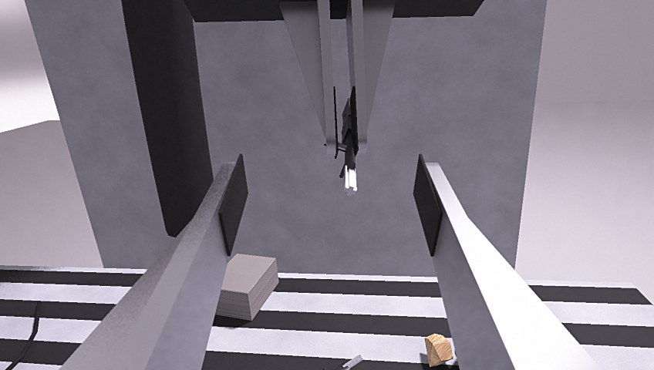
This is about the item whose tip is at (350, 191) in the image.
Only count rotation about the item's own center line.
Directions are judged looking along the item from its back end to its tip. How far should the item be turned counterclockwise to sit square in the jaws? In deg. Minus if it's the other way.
-20
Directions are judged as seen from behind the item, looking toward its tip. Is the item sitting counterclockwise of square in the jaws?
Yes
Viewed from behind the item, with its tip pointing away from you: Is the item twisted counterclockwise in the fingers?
Yes
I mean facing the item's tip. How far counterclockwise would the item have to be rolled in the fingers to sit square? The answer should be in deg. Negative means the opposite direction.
20
